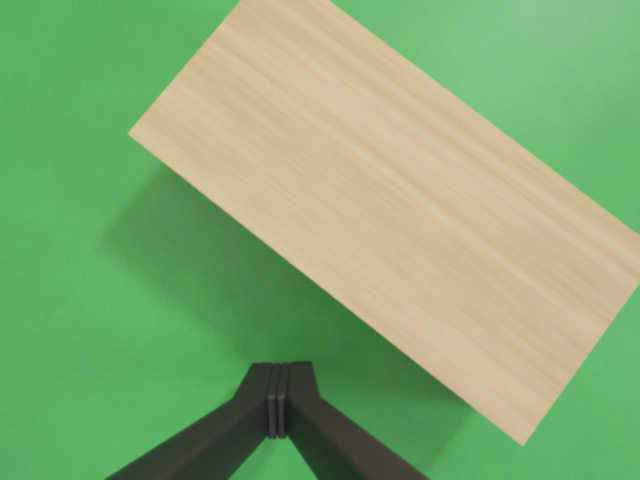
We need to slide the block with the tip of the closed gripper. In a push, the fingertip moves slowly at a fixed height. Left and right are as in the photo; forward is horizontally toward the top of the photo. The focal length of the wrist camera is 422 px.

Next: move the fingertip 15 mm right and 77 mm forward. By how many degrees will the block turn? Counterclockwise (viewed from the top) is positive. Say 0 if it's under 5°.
-36

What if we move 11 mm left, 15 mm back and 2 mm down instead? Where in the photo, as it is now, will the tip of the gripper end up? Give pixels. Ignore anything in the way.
(243, 429)

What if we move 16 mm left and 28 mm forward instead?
(228, 283)

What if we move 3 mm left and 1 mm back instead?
(271, 385)

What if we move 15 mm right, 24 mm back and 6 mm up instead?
(336, 476)
